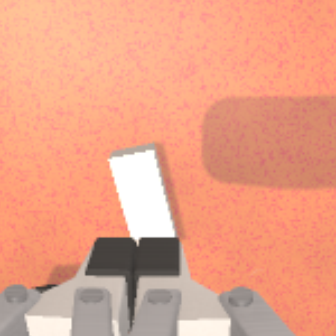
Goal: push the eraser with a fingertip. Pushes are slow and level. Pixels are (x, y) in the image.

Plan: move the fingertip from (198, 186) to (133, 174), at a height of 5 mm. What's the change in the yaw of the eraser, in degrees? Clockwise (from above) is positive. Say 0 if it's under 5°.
-40

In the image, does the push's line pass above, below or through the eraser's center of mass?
Above it

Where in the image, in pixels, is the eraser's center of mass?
(145, 200)

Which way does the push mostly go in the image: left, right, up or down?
left
